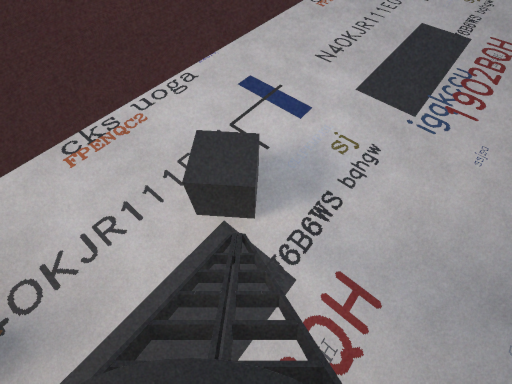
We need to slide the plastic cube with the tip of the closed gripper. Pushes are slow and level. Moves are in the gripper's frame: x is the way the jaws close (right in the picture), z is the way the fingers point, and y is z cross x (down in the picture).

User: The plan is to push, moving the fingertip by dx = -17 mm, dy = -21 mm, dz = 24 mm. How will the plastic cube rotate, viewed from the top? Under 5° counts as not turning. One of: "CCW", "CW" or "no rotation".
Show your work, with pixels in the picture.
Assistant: The push goes from (237, 236) to (213, 191).
In the picture, it goes mostly up.
The center of mass is at (226, 176).
The push's line passes left of the center of mass.
Pushing up, left of the center of mass, turns it clockwise.
Answer: CW
